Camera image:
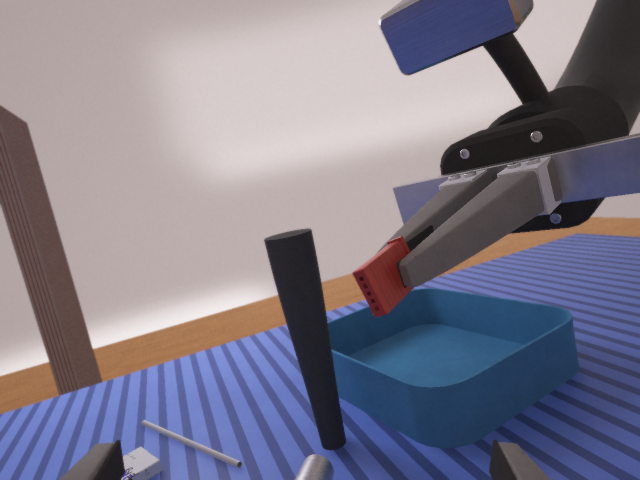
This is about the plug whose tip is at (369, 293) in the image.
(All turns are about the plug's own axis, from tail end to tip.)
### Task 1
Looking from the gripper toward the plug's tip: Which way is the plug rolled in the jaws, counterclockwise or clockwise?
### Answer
Clockwise

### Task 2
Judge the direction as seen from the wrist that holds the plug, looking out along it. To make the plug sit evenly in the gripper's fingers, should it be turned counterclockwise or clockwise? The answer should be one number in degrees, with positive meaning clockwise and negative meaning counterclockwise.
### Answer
-11

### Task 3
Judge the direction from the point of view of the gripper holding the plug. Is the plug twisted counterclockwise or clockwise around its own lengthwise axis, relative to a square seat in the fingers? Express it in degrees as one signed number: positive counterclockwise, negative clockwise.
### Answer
-11

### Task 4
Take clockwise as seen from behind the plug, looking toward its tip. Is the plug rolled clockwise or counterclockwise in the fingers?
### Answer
Clockwise
